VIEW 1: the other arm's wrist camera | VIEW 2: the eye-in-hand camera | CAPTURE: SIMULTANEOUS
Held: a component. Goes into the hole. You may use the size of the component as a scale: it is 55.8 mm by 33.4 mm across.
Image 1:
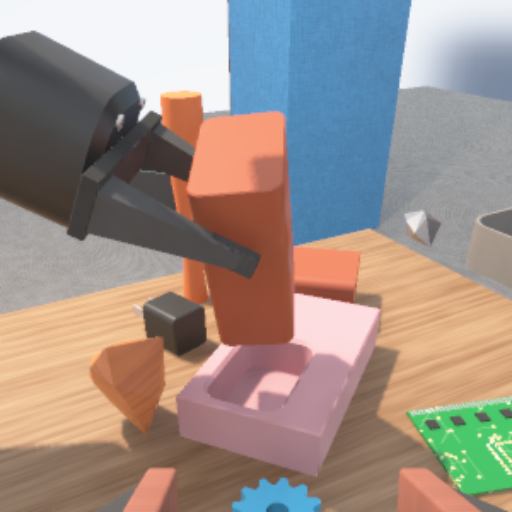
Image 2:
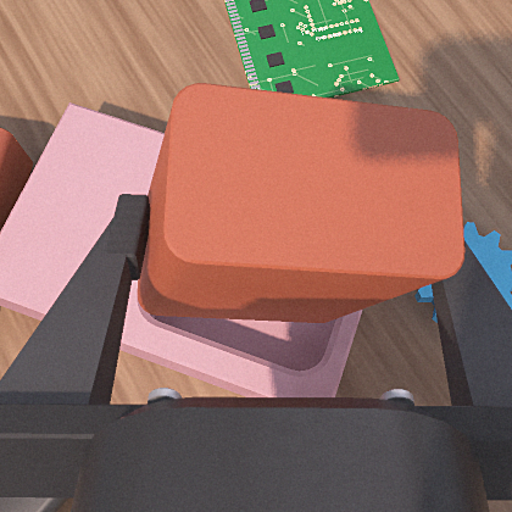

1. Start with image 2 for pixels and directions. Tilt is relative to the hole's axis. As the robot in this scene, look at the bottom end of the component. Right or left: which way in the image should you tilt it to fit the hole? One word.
right
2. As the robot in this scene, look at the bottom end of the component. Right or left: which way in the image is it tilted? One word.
left
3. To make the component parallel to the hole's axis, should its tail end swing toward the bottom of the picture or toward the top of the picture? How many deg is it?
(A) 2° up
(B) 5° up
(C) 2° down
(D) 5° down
B
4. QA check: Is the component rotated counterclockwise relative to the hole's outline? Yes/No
Yes
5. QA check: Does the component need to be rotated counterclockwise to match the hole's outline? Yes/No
No
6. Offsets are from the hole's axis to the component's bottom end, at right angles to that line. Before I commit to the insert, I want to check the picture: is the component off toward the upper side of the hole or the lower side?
It's off toward the lower side in the picture.
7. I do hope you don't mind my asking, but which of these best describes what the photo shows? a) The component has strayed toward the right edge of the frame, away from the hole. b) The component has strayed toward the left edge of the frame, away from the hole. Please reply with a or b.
a
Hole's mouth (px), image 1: x=262, y=367
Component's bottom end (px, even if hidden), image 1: x=258, y=302
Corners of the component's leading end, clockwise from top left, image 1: x=229, y=267, x=293, y=263, x=293, y=343, x=220, y=346
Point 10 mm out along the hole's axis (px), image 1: x=262, y=351
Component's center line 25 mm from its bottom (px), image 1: x=253, y=259
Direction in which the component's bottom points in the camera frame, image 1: [0.13, 0.62, 0.78]
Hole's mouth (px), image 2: x=246, y=287
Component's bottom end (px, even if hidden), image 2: x=242, y=258
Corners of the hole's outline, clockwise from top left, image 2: x=181, y=204, x=354, y=263, x=316, y=377, x=134, y=311
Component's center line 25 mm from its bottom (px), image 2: x=262, y=239
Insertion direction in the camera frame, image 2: [0.00, 0.39, 0.92]
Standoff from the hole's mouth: 3.77 cm
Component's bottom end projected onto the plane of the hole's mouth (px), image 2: x=248, y=292
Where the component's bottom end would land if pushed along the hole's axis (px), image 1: x=258, y=368
